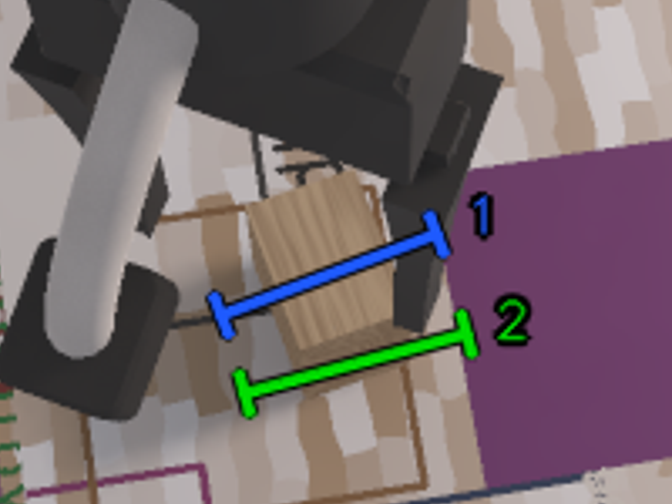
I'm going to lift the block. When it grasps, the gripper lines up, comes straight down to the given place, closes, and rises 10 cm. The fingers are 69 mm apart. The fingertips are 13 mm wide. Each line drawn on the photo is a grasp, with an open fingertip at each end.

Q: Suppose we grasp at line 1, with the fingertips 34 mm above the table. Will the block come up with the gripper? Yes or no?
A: Yes
